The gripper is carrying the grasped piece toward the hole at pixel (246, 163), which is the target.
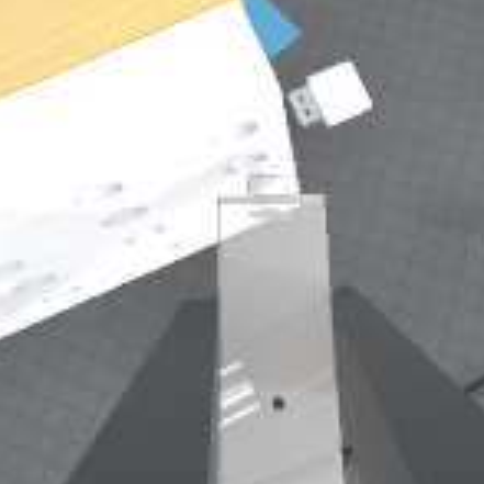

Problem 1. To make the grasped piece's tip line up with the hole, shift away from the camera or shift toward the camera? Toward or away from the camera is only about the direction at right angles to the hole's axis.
away
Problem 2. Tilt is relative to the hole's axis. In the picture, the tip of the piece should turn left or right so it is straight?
left
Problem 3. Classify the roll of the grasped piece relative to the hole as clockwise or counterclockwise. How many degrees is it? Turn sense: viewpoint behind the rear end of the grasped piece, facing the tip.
Can't tell exactly from this view: probably between 29° clockwise and 1° counterclockwise. I'd look again from closer, or from another side.
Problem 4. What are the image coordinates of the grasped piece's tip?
(269, 172)
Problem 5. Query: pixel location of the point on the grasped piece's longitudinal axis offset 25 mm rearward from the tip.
(274, 305)
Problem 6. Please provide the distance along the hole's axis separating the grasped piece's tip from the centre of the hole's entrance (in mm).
6.0
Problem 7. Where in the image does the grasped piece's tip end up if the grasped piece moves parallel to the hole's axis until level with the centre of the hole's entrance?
(257, 146)
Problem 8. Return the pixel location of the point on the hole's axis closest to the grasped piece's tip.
(257, 189)
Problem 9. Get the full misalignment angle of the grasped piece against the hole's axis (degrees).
21
